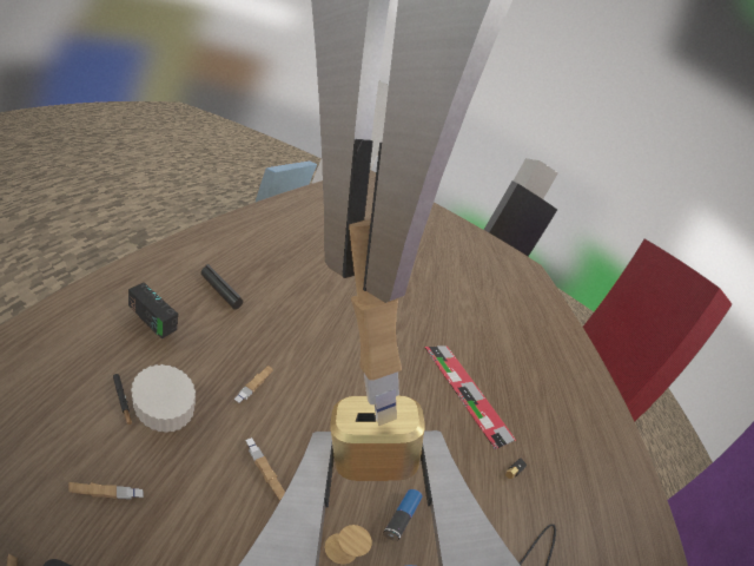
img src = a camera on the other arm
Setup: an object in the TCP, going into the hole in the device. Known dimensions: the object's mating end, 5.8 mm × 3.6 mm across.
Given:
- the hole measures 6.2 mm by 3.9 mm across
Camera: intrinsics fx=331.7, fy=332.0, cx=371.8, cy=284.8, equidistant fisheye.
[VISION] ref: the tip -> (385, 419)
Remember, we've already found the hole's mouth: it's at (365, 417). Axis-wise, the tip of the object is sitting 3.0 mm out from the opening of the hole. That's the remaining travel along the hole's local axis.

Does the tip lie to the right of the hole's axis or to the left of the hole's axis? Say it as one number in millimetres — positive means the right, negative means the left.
5.7
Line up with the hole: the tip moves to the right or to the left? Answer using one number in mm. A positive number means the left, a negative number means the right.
5.7
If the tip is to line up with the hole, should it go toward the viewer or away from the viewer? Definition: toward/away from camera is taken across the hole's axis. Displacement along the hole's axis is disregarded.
Away
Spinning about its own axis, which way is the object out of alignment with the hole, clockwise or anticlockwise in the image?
It's out anticlockwise.
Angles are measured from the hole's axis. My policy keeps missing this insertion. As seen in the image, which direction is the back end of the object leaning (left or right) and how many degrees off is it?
Left, 5 degrees
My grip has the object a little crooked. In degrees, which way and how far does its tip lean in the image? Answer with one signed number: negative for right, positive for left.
-5°
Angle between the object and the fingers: 11 degrees
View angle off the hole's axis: 44 degrees
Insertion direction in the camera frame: [0.01, 0.92, 0.40]
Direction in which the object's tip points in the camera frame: [0.09, 0.91, 0.40]
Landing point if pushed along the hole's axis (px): (385, 425)
